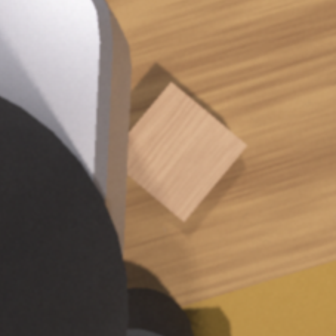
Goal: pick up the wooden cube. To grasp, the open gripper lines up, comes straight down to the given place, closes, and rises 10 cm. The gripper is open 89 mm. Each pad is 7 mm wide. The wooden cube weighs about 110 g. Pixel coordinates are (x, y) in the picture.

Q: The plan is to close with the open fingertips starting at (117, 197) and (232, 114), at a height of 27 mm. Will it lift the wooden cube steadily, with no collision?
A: Yes.
